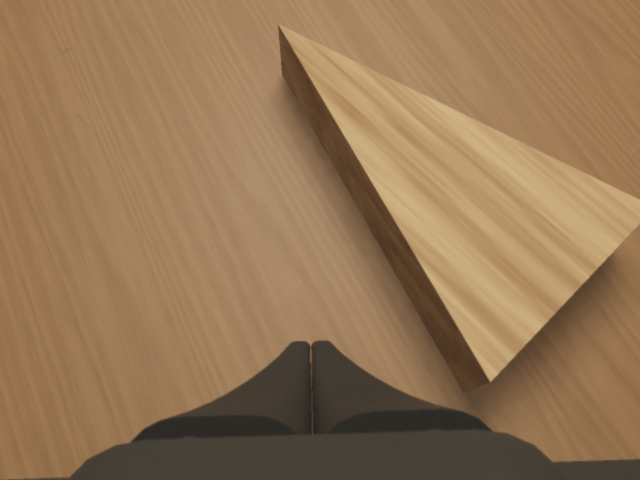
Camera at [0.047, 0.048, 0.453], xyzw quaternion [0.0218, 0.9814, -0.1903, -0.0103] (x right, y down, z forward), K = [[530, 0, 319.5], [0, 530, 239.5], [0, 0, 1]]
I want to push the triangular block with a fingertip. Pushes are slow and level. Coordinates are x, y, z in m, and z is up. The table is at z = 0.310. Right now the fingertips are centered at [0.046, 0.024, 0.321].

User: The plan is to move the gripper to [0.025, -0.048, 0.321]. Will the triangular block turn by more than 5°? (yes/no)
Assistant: yes

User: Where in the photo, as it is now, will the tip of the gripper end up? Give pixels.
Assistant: [370, 103]

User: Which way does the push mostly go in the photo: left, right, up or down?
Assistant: up

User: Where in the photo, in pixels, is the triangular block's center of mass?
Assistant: [452, 207]

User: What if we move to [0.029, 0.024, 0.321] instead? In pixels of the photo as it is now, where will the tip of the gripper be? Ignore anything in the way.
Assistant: [379, 347]

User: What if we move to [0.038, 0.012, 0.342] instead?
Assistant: [347, 273]

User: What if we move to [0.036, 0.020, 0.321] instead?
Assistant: [349, 331]

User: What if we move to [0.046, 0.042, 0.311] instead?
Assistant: [313, 427]

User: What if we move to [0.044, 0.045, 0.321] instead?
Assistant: [322, 437]
